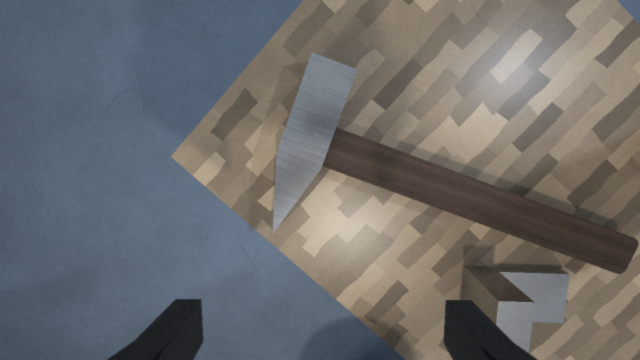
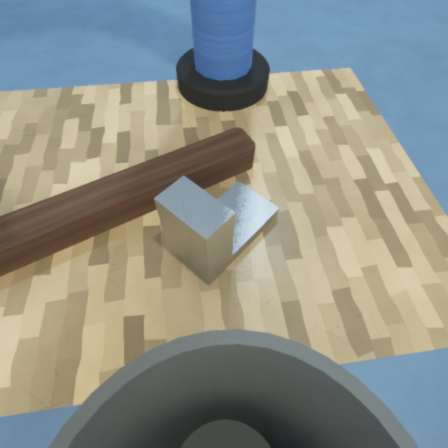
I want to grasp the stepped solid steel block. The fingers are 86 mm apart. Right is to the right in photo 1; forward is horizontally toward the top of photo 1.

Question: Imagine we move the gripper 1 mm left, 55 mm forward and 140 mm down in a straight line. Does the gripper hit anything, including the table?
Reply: Yes.
